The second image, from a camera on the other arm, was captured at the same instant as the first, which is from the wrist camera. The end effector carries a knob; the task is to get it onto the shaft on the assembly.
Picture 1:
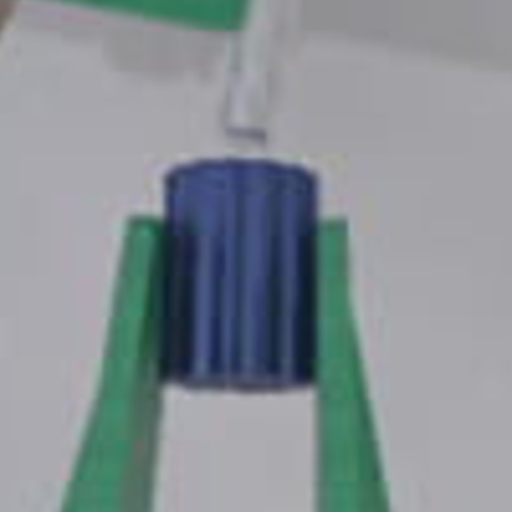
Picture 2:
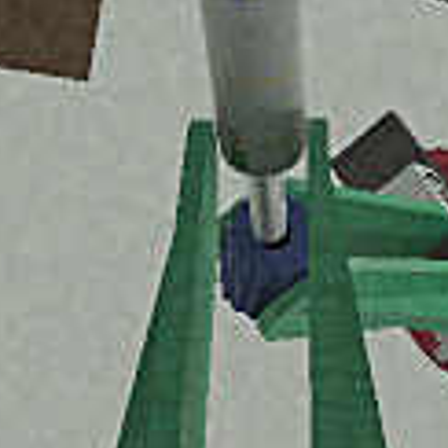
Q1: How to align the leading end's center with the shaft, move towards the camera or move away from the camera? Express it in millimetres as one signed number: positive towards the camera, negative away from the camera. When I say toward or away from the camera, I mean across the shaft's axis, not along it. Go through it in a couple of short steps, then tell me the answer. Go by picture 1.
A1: Picture 1: leading end at (242, 177), shaft at (244, 143)
Picture 2: leading end at (274, 233), shaft at (269, 228)
Let g be the gap along the axis, d the offset away from picture 1's camera, and s the offset to the right in picture 1
s ≈ 0.5 mm
In picture 1 it looks 3.4 mm out along the axis: 0.94 g + 0.35 d = 3.4
In picture 2 it looks 0.8 mm across the axis (right is positive): -0.82 d - 0.57 s = 0.8
Solving: g = 4.1 mm, d = -1.3 mm
So: -1.3
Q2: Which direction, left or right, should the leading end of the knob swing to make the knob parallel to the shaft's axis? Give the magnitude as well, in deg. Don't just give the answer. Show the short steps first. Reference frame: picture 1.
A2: Leading end at (242, 177)
20 mm back along its center line: (238, 381)
If it were straight, that would be at (204, 375)
The difference has a component of 34.8 px right
At about 10.61 px/mm, that's 34.8 / 10.61 = 3.3 mm
Its rear end leans asin(3.3 / 20) = 9° that way, so its leading end points left
So: Right, 9°
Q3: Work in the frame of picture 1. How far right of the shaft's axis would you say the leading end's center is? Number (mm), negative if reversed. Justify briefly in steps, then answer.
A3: Leading end at (242, 177), shaft at (244, 143)
Gap along the axis ≈ 4.1 mm
Pushed straight on, it lands at (250, 139)
Its miss has a component of 5.2 px right
Scale that way ≈ 10.11 px/mm
Offset = 5.2 / 10.11 = 0.5 mm
So: +0.5
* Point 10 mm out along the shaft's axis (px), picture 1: (225, 237)
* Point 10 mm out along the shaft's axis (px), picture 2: (271, 258)
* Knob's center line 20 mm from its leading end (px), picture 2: (260, 279)
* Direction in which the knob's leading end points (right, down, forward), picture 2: [0.16, -0.53, -0.83]
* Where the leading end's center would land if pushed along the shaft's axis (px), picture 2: (273, 221)
